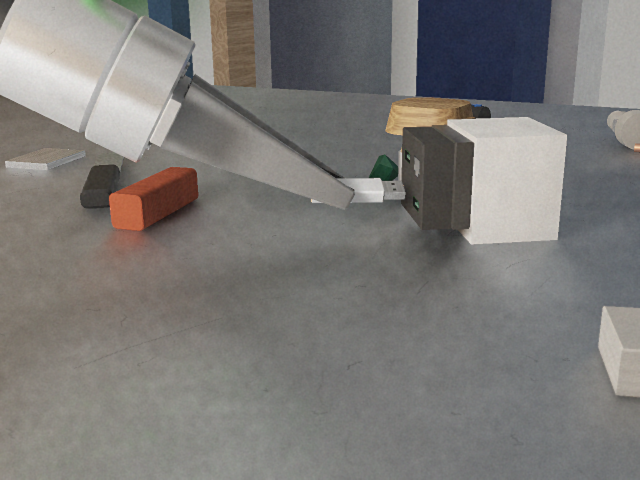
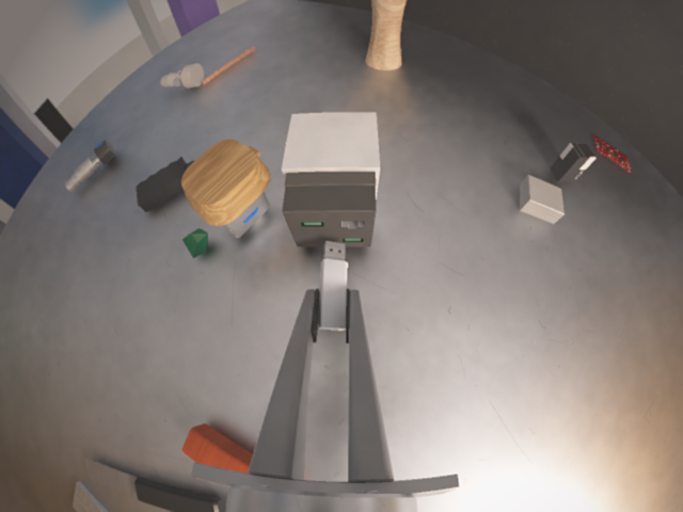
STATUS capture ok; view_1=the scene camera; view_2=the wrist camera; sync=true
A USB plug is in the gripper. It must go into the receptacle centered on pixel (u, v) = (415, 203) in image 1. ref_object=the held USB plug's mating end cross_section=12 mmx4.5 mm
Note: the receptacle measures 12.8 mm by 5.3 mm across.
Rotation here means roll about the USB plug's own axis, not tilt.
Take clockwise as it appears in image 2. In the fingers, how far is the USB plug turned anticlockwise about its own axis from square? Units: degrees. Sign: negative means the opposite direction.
-19

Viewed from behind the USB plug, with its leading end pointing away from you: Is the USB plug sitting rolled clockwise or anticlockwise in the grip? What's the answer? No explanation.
clockwise
